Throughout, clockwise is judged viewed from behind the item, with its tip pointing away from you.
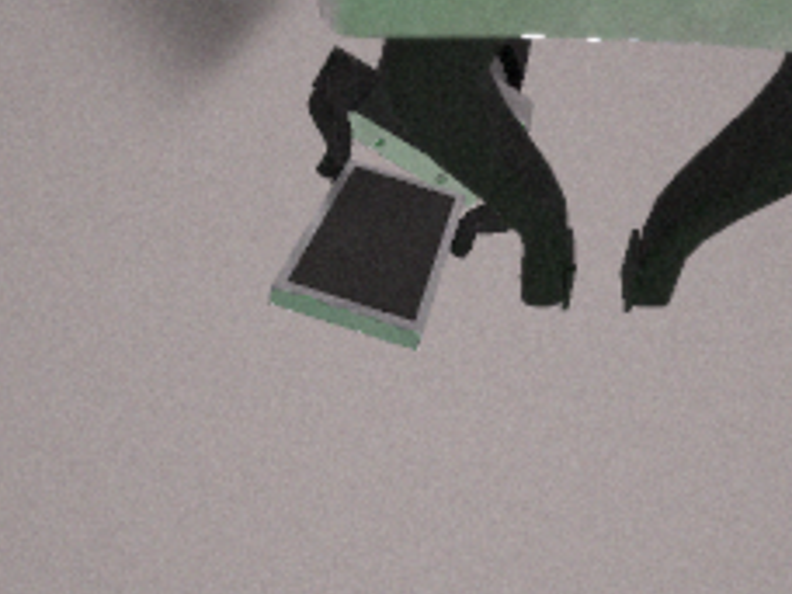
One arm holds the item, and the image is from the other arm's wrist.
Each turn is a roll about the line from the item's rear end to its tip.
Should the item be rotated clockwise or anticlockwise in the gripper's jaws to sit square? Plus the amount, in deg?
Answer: 15° anticlockwise
